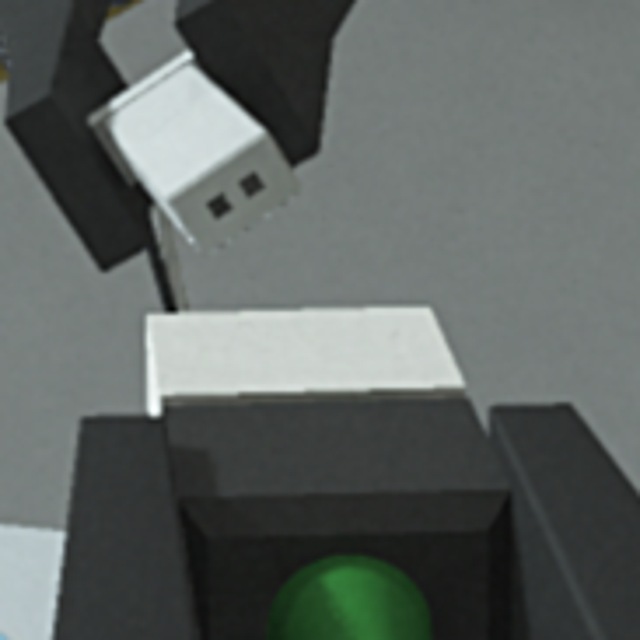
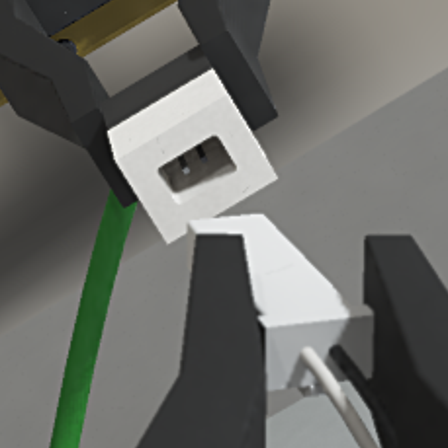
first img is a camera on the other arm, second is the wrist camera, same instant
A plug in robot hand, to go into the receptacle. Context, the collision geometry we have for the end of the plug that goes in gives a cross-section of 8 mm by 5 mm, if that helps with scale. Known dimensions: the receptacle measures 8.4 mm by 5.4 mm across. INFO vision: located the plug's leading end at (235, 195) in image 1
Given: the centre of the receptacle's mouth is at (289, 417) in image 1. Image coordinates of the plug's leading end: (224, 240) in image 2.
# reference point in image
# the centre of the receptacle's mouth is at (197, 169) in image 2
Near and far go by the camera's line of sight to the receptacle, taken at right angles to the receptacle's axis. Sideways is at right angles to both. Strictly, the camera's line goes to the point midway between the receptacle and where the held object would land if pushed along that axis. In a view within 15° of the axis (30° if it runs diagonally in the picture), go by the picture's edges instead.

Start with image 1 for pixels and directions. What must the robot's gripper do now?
Swing the plug's back end 9° to the right, pivoting on its tip. Roll it 31° anticlockwise, as seen from its back end. Shift the plug 3.2 mm further from the camera. Then slide it straight in.

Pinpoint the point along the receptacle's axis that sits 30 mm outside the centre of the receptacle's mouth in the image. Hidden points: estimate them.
(239, 233)

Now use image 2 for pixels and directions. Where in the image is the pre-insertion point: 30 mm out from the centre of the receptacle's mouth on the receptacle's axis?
(241, 275)

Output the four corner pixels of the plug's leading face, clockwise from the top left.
(185, 219), (263, 212), (263, 260), (185, 268)

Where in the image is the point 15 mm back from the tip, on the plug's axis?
(278, 303)

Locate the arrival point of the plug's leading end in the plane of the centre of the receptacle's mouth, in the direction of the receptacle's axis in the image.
(185, 146)

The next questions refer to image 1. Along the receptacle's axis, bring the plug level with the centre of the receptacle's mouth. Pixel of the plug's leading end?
(282, 362)

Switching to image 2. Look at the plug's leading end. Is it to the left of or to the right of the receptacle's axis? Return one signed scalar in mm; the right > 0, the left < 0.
-0.2
